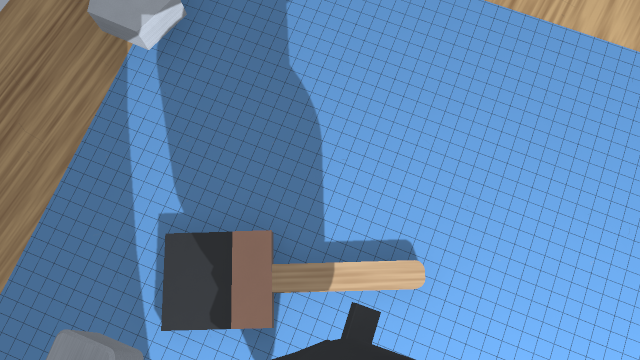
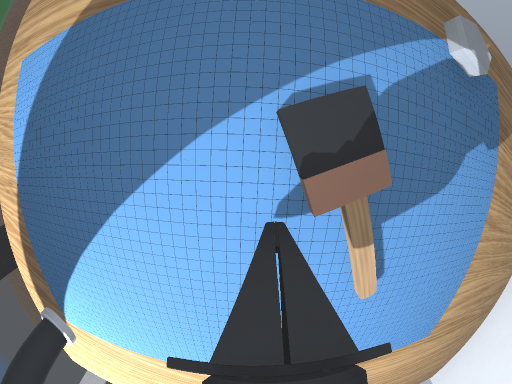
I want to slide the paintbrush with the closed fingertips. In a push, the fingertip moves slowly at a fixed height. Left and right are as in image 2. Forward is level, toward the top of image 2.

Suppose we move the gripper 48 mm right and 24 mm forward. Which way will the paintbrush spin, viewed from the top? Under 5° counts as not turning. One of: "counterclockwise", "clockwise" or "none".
none

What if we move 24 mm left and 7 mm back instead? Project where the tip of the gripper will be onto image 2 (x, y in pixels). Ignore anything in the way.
(239, 234)

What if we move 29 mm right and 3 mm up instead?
(317, 225)

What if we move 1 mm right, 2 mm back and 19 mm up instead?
(279, 240)

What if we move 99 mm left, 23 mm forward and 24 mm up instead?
(116, 201)

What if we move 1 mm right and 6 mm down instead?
(275, 221)
